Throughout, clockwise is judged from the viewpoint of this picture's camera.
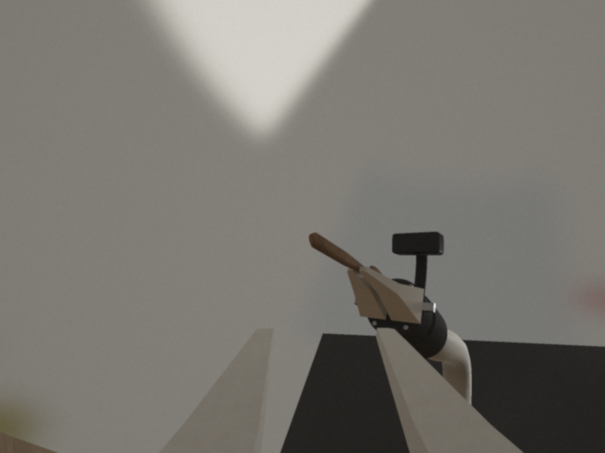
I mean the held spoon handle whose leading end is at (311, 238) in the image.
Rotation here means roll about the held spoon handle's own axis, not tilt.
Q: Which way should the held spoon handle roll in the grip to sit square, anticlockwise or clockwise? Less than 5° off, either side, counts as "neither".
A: Clockwise
